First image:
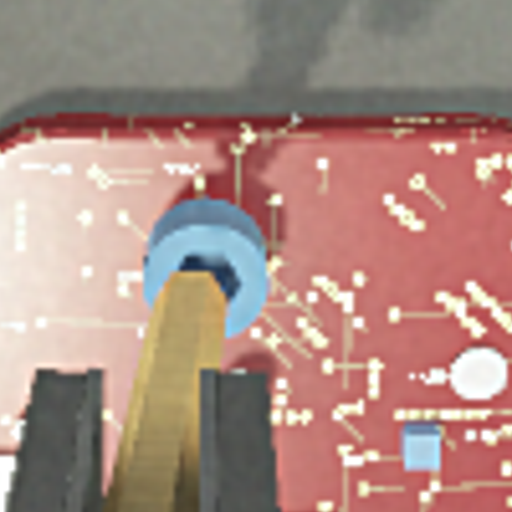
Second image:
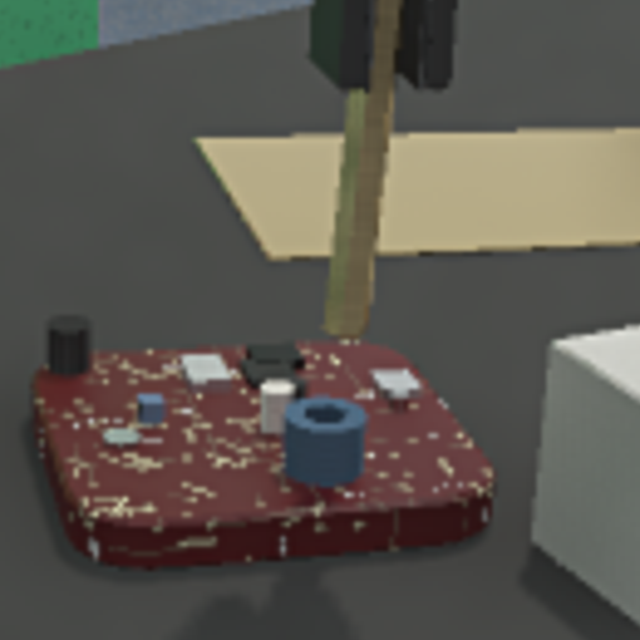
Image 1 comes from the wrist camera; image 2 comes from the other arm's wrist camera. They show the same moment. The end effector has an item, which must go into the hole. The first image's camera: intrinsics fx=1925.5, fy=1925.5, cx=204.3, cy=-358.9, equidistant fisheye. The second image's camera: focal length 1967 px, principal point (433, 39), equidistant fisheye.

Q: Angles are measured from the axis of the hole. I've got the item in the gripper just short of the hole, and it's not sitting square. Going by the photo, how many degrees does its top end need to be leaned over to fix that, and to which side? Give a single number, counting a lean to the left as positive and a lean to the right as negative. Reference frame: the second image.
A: 3°

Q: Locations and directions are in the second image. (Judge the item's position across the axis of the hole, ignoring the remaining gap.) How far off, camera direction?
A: 3 mm too close to the camera.

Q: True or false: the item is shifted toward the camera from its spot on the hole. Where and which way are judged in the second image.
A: True

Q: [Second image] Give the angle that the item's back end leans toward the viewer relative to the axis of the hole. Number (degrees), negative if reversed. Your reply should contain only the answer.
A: -1

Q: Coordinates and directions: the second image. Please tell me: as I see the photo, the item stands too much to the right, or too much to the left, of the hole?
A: Too much to the right

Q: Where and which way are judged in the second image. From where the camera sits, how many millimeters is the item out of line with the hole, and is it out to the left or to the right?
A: 2 mm, to the right
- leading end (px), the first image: (191, 300)
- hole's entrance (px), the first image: (205, 283)
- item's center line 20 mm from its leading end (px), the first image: (175, 383)
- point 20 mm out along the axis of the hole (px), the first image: (205, 358)
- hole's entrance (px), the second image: (325, 413)
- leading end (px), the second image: (344, 332)
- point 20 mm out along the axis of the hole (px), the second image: (332, 286)
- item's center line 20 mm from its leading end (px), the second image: (359, 199)
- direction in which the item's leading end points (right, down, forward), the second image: [-0.12, 0.97, 0.22]
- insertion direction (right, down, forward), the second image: [-0.07, 0.97, 0.23]
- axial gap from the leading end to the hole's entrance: 14 mm
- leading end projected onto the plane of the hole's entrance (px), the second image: (339, 422)
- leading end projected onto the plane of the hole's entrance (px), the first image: (192, 251)
